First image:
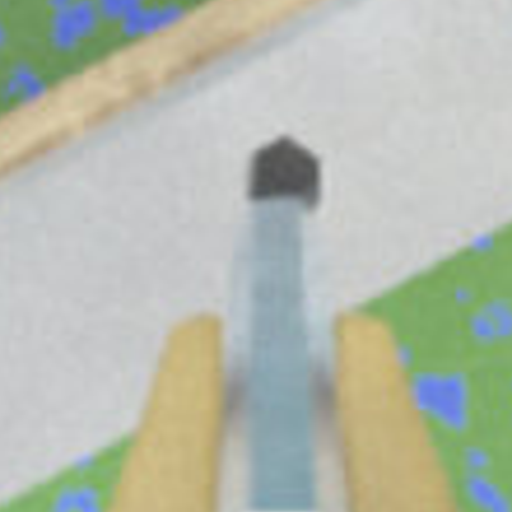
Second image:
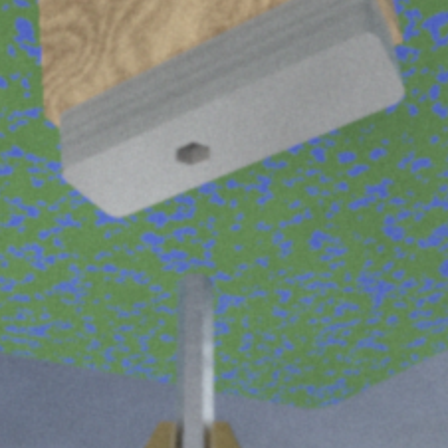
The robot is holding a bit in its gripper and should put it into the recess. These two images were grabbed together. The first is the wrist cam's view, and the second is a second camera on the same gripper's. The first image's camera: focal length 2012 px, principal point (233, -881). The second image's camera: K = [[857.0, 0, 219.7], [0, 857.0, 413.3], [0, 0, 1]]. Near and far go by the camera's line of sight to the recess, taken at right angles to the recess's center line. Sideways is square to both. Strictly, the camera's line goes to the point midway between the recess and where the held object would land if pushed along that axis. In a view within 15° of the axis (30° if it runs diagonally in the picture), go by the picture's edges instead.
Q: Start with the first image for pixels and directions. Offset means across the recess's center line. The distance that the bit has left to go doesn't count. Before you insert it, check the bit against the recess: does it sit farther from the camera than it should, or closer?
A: Closer
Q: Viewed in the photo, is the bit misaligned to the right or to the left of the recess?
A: Right
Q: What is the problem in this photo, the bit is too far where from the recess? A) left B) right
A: B
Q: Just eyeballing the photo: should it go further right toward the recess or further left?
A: It should go further left.
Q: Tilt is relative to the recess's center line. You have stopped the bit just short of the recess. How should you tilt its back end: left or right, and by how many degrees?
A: Left, 5.4°
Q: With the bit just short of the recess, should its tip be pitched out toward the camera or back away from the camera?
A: Out toward the camera
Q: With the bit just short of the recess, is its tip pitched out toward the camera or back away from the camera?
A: Back away from the camera
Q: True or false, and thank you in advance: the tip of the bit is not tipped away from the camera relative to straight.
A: False
